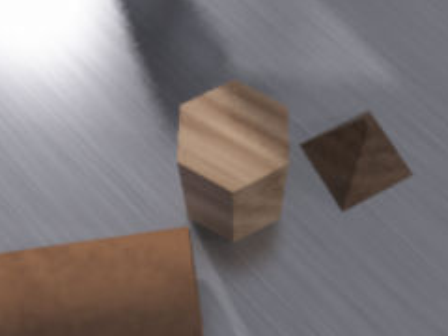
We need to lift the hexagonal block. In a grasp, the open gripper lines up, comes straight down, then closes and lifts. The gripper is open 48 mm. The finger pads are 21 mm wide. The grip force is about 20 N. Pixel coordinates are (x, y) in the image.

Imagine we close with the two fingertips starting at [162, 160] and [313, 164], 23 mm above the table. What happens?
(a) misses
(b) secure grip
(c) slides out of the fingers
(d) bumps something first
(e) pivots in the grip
b
